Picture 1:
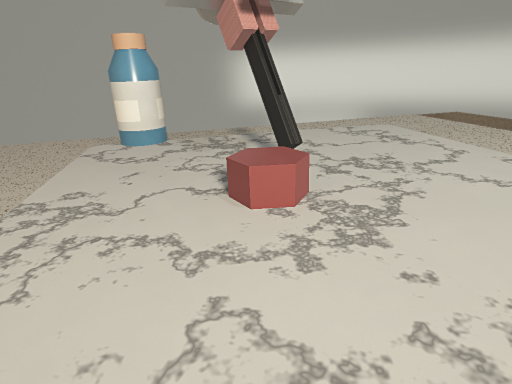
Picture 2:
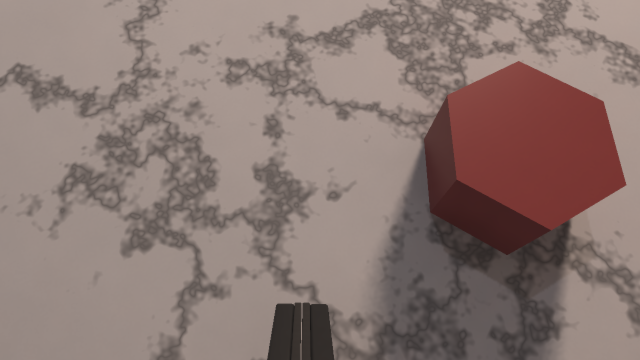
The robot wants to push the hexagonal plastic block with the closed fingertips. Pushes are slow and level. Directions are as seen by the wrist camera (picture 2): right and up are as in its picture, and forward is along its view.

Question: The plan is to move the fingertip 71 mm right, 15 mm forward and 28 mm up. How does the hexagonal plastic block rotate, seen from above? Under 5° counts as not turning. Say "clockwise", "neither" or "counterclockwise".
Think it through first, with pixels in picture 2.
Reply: The push goes from (301, 335) to (585, 205).
In picture 2, it goes mostly right.
The center of mass is at (512, 159).
The push's line passes below the center of mass.
Pushing right, below the center of mass, turns it counterclockwise.
Answer: counterclockwise

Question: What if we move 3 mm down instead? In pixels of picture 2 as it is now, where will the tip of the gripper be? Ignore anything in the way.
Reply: (301, 350)
